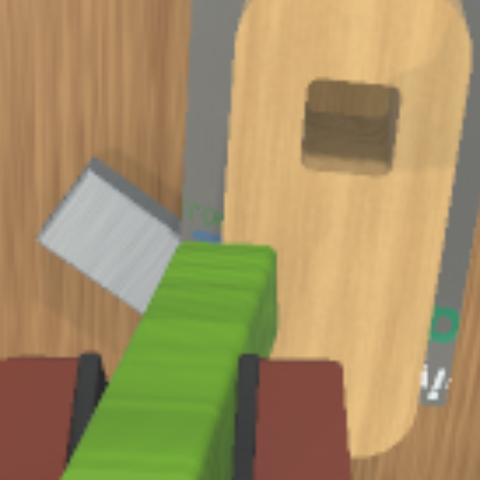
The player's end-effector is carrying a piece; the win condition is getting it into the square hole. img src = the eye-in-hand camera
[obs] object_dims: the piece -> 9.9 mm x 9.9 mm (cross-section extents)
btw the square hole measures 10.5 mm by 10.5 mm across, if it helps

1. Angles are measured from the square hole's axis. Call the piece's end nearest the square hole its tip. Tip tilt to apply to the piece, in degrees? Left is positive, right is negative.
+5°

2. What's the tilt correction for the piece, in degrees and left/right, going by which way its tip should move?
5° left

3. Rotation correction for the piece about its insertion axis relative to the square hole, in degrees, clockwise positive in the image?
+6

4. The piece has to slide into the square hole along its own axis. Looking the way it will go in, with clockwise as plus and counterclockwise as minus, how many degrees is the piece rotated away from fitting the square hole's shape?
-6°

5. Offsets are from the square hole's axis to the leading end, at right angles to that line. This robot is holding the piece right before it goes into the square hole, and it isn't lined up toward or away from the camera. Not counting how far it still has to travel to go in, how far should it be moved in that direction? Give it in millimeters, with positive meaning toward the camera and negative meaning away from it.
+8.1 mm

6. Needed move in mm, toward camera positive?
8.1 mm

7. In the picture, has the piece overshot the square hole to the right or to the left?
It has overshot to the left.
